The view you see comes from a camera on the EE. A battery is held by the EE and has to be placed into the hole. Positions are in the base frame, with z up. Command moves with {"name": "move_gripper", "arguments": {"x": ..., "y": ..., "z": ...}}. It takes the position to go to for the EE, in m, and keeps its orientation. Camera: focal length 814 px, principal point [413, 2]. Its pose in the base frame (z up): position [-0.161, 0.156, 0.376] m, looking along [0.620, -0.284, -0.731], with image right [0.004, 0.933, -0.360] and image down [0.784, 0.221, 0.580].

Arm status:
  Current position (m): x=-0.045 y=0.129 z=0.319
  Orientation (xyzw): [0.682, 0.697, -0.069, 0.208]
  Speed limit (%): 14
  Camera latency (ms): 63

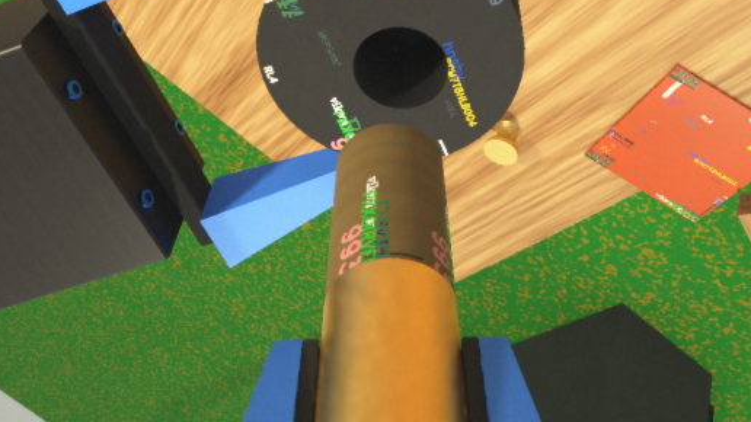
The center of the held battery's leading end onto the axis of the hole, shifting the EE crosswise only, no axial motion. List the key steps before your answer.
Now at x=-0.045 y=0.129 z=0.319
Move by x=-0.005 y=0.000 z=-0.001
x: -0.045 - 0.005 = -0.050
y: 0.129 + 0.000 = 0.129
z: 0.319 - 0.001 = 0.318
So: {"name": "move_gripper", "arguments": {"x": -0.050, "y": 0.129, "z": 0.318}}
